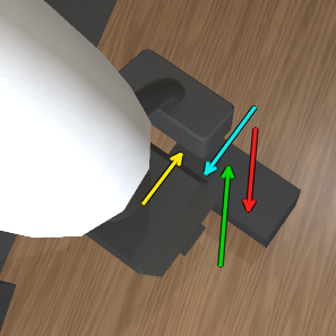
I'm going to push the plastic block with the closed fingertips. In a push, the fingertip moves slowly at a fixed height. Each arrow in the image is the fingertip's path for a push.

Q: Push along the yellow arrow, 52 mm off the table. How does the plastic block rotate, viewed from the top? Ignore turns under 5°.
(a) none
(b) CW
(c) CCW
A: b
